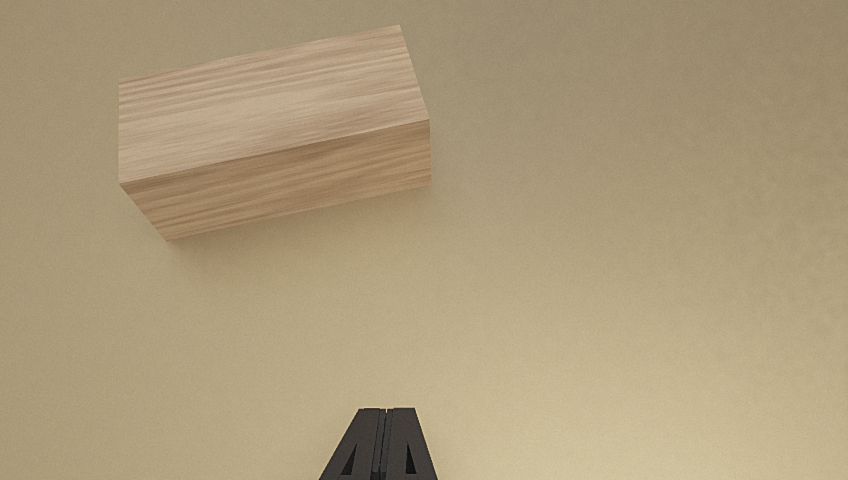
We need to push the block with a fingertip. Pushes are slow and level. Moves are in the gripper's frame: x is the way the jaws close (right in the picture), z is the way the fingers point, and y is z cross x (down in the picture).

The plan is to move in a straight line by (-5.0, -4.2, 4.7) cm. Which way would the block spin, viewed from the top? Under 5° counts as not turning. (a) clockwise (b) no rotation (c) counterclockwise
a

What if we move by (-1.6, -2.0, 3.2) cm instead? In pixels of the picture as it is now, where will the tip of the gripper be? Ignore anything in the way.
(324, 281)

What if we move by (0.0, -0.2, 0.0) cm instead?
(388, 434)
